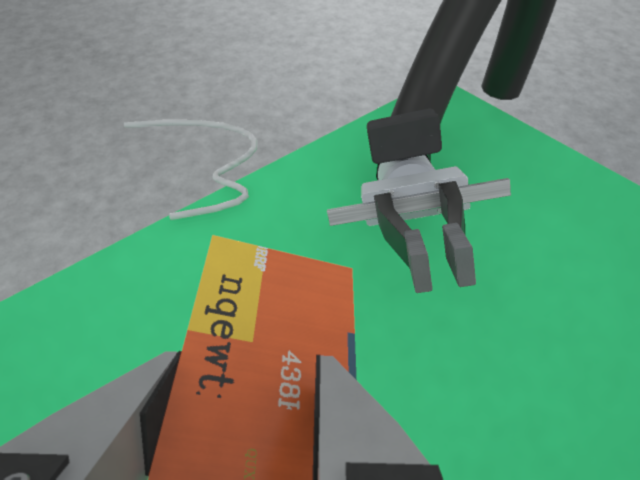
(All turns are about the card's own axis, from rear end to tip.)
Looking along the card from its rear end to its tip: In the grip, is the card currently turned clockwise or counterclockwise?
clockwise
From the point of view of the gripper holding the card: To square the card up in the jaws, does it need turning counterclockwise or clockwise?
counterclockwise
